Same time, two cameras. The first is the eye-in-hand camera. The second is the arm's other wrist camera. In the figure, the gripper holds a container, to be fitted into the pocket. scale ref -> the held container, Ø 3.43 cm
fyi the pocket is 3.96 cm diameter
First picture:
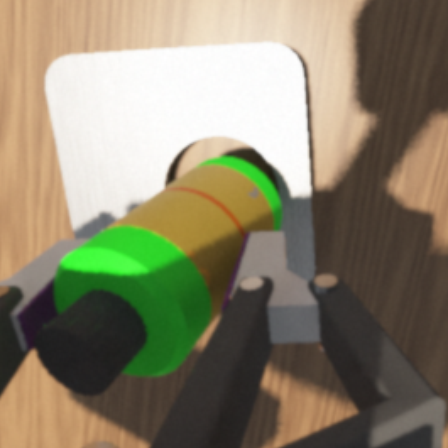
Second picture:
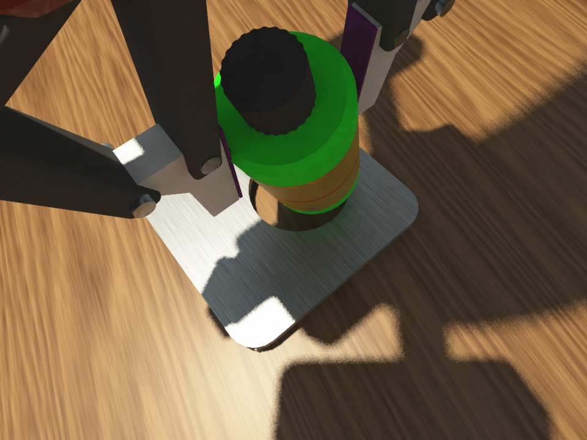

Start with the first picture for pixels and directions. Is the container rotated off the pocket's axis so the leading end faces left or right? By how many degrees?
right, 16.2°
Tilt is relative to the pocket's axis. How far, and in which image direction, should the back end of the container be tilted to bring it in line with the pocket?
16.2° to the right
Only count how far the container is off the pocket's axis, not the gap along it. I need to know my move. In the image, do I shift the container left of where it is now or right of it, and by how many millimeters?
Left of it, 6 mm
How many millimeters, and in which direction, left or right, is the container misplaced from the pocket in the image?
6 mm, right
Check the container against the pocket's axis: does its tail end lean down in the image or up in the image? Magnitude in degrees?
down, 10.0°
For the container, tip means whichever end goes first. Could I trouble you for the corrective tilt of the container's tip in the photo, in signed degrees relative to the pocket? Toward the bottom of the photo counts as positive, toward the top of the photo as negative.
+10.0°
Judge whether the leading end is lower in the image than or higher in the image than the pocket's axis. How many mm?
lower, 2 mm
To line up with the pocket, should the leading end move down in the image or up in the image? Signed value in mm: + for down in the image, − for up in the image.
-2
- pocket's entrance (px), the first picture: x=221, y=192
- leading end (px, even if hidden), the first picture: x=235, y=203
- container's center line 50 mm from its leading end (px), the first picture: x=138, y=297
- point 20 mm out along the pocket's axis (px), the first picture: x=206, y=210
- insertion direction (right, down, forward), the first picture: [0.01, -0.24, 0.97]
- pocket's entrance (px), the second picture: x=298, y=185
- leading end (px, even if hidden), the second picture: x=313, y=169
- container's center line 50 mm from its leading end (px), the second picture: x=285, y=114
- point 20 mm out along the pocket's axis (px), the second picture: x=295, y=154
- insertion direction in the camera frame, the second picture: [0.08, 0.43, 0.90]
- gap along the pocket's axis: 7 mm
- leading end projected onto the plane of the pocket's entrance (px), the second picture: x=313, y=180
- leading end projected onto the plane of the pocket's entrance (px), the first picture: x=239, y=197
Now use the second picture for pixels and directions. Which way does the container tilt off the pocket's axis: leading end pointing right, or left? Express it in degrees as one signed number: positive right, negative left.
7.9
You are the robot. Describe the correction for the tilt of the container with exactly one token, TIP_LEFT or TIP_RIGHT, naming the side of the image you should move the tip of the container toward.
TIP_LEFT
